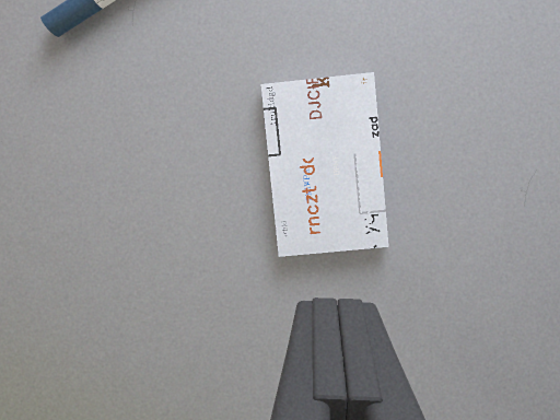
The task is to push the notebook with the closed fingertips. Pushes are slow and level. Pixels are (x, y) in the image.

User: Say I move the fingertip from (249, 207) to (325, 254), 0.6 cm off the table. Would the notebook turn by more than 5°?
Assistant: Yes
